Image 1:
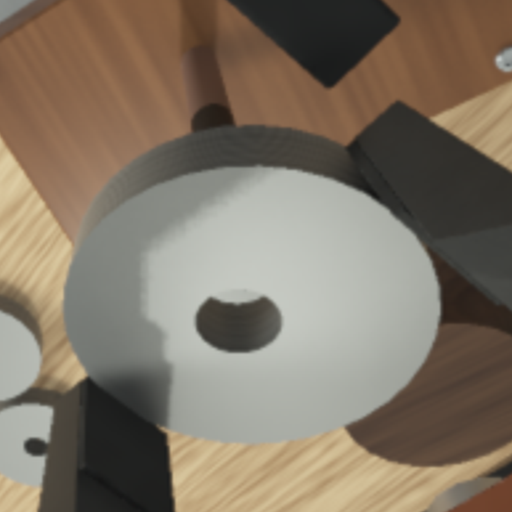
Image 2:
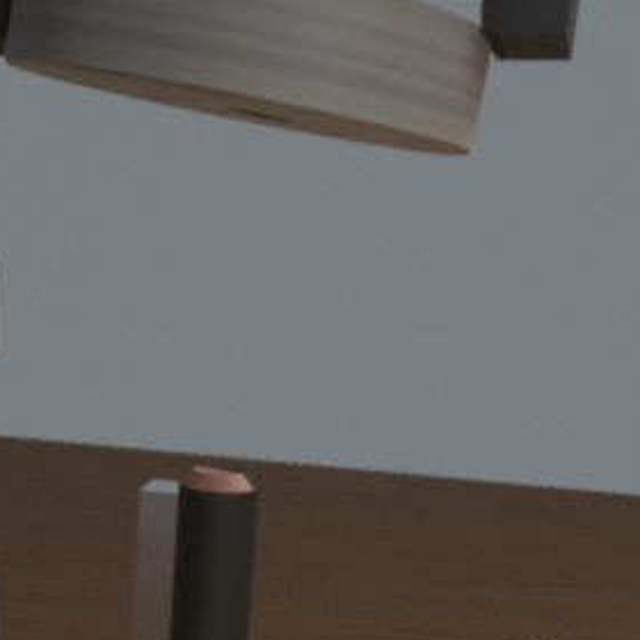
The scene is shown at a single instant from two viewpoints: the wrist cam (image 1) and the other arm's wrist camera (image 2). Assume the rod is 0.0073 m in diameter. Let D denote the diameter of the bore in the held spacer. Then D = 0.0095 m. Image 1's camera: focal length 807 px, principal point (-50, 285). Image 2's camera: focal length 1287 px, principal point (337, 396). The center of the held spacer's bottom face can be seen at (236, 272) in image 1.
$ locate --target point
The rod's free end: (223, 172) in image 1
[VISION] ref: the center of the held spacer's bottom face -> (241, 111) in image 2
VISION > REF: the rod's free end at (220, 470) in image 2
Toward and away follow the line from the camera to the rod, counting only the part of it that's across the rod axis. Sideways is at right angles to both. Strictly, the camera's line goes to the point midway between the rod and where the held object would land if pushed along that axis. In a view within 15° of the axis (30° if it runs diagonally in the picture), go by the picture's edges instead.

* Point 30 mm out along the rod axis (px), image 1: (245, 271)
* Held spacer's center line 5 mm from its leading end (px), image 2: (251, 52)
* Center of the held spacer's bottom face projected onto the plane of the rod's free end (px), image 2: (218, 473)
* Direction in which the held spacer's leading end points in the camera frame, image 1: [0.26, -0.60, 0.76]
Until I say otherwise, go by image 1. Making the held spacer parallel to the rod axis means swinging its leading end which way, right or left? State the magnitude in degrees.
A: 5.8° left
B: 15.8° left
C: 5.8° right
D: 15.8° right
A
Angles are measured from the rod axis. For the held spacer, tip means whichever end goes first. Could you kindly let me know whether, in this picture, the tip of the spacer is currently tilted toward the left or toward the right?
The tip is tilted toward the right.
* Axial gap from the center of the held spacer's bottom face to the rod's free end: 31.7 mm
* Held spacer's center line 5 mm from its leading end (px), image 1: (237, 297)
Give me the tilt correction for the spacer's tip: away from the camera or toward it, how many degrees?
Away from the camera, 3.5°
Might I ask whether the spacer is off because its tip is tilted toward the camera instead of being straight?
Yes
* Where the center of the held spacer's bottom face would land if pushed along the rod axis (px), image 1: (214, 167)
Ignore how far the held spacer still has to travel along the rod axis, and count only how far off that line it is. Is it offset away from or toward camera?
Toward
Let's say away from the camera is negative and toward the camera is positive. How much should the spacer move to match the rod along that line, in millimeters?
-1.1 mm
